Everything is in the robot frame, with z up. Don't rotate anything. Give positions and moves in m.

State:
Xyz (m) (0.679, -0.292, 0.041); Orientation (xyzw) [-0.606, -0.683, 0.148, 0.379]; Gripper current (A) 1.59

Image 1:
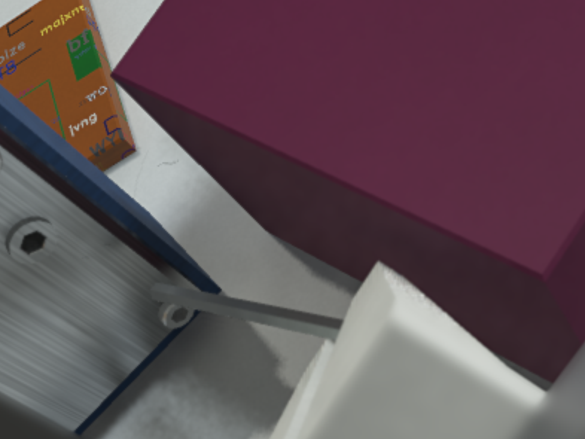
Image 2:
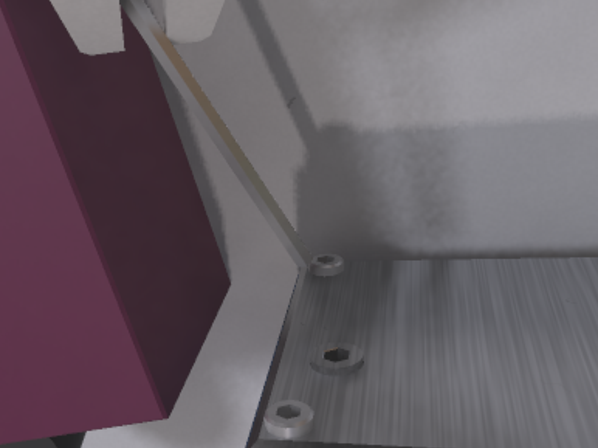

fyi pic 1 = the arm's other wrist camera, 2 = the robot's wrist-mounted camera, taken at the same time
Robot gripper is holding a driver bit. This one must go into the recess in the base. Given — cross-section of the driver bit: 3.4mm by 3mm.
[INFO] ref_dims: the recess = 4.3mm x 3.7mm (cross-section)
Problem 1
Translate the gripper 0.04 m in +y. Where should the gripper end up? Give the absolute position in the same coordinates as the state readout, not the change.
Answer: (0.679, -0.252, 0.041)
